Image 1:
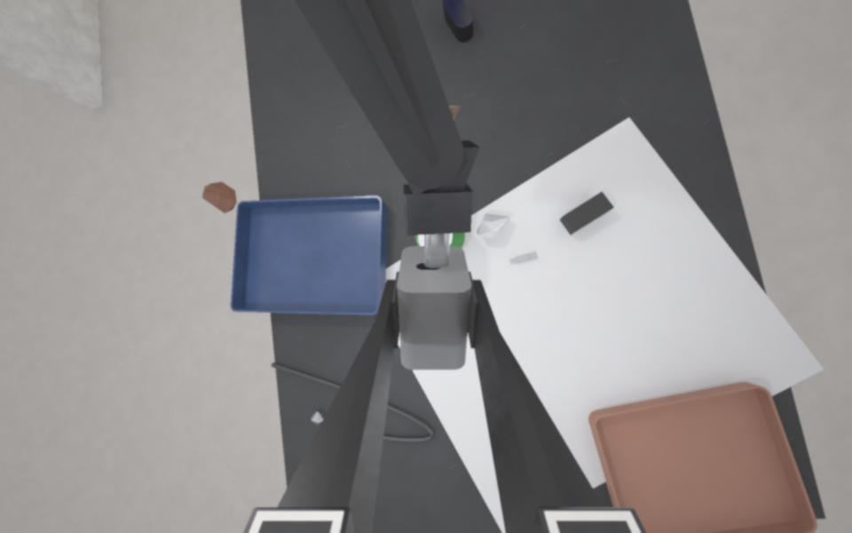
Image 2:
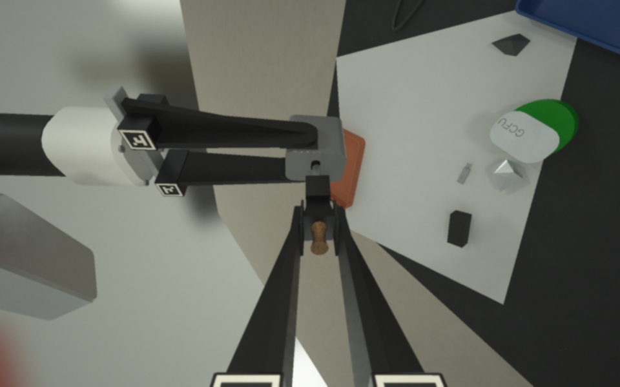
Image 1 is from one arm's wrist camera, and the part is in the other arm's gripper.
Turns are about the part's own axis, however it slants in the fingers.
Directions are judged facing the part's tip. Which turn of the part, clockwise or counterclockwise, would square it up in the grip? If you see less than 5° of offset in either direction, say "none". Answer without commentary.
none
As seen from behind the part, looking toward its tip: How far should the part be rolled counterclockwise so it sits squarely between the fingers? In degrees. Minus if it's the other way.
0
